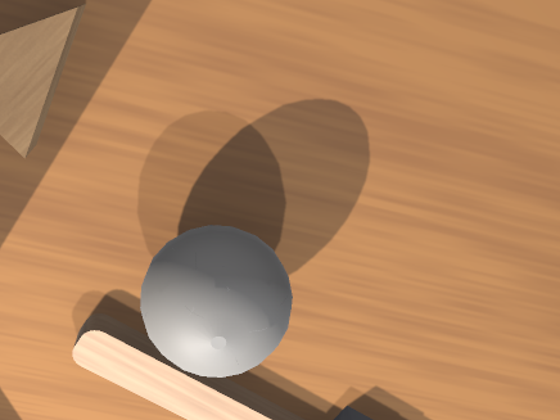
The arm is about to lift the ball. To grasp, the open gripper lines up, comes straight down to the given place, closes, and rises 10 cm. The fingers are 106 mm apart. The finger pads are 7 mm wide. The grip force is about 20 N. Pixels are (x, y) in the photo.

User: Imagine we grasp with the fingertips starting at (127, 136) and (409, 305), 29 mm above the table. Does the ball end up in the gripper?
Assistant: No.
